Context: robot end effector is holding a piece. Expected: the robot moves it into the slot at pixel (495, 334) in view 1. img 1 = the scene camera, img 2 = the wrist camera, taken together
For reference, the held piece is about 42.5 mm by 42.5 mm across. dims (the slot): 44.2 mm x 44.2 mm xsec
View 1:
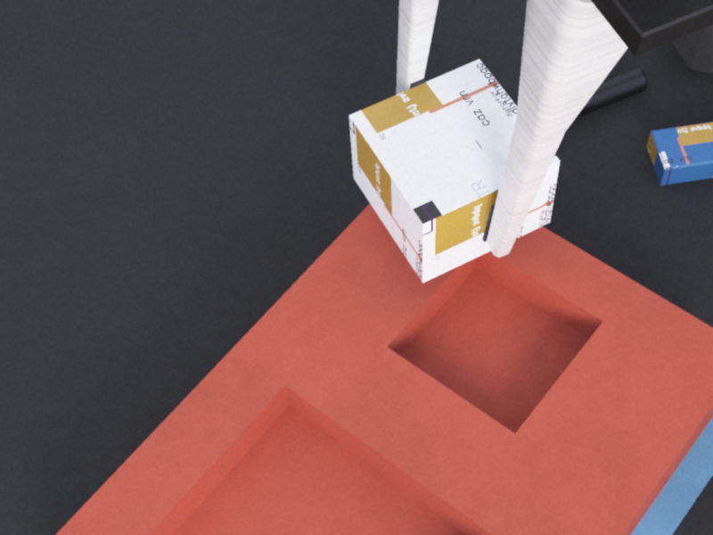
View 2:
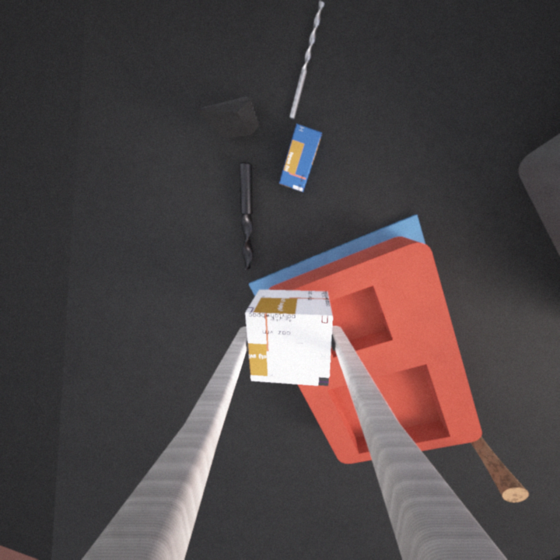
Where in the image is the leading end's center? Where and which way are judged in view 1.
(450, 200)
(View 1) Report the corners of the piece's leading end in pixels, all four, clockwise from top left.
(353, 178), (475, 124), (549, 222), (422, 283)
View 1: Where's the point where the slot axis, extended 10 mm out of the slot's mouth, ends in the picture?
(497, 316)
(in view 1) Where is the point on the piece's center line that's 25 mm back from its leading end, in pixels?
(452, 147)
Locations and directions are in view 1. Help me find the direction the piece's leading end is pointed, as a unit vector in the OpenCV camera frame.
[0.04, 0.54, 0.84]
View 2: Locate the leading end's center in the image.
(293, 320)
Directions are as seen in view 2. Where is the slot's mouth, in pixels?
(351, 324)
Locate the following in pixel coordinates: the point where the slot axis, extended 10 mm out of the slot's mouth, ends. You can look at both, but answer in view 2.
(354, 332)
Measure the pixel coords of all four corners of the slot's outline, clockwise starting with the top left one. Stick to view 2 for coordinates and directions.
(310, 308), (373, 285), (393, 340), (333, 357)
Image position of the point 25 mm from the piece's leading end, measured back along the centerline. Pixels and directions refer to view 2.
(289, 345)
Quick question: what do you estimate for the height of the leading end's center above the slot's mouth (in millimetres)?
11.6 mm
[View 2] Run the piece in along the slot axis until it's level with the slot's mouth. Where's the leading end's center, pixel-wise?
(294, 311)
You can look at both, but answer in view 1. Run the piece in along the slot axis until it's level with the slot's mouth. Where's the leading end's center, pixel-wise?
(449, 222)
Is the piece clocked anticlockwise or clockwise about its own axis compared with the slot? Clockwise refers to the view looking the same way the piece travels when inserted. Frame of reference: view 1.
Clockwise
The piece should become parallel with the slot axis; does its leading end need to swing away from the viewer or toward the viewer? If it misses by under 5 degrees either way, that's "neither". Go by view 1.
neither
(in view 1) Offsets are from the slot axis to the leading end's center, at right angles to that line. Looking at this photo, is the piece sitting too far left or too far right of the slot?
It's sitting too far left.
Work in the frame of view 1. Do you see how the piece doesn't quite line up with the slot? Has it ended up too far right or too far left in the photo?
It's ended up too far left.
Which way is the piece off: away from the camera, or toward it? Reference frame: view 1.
away
